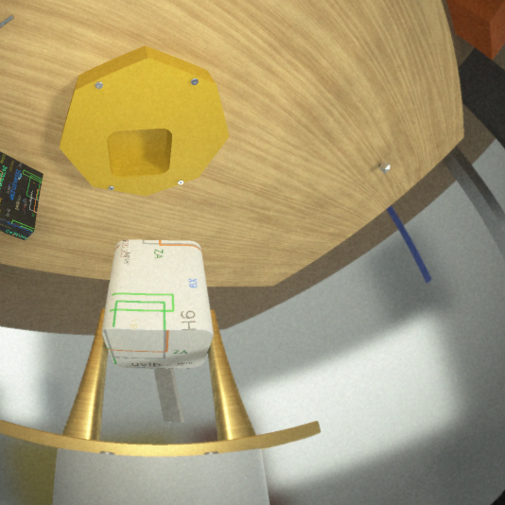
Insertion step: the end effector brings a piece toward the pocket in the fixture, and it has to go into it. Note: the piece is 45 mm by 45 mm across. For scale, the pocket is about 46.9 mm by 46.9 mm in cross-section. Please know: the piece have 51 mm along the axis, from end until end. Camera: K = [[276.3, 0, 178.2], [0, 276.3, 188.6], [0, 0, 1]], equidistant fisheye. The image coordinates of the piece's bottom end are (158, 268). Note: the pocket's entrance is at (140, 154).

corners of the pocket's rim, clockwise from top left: (105, 132), (173, 127), (169, 173), (111, 178)
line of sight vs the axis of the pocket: 43°
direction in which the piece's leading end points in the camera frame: [-0.05, -0.54, 0.84]
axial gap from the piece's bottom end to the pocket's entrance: 90.7 mm
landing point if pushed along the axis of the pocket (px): (141, 157)

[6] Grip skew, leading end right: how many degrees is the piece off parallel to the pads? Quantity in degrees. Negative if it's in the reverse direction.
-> 0

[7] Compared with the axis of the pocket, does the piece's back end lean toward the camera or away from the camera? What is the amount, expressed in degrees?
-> 18° toward

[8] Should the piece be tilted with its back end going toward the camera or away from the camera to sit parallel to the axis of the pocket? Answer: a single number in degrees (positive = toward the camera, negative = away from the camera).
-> -18

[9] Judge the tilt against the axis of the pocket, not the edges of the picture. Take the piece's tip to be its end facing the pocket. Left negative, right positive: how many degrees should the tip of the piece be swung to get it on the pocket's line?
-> -8°

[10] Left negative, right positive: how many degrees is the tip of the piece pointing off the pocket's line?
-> 8°

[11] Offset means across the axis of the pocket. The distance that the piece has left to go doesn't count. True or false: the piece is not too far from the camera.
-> False
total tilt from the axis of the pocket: 19°
